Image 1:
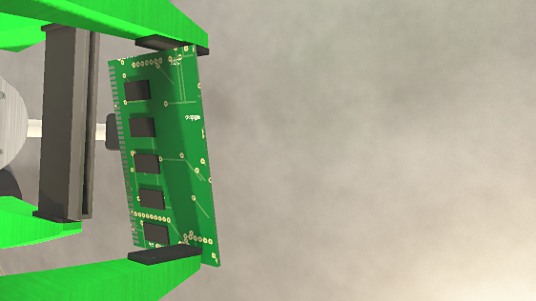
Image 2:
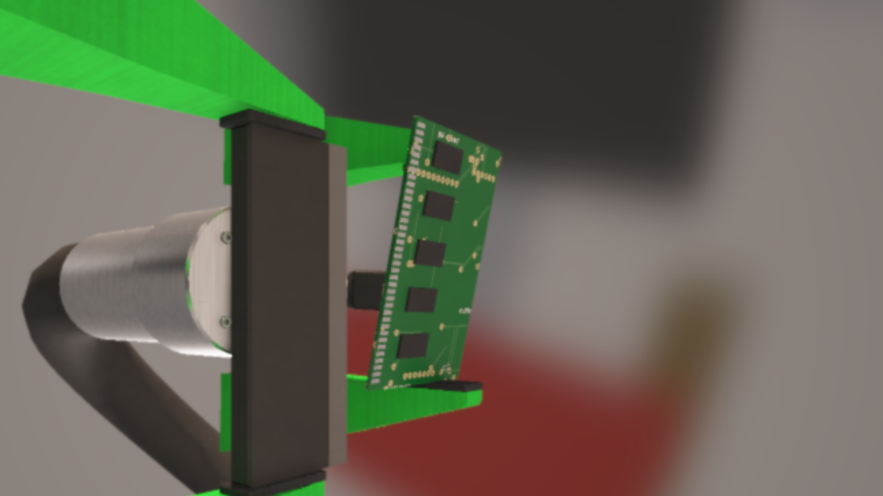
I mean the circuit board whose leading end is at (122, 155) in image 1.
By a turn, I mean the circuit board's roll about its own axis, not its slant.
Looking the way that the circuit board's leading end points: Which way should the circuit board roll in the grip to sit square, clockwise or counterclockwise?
Clockwise

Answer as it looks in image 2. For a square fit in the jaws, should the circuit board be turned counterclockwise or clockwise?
Counterclockwise

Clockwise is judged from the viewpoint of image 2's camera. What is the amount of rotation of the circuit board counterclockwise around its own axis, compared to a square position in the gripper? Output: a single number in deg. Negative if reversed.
-12

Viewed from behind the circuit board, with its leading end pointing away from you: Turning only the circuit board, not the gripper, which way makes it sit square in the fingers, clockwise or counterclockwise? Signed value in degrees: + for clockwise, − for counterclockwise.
12
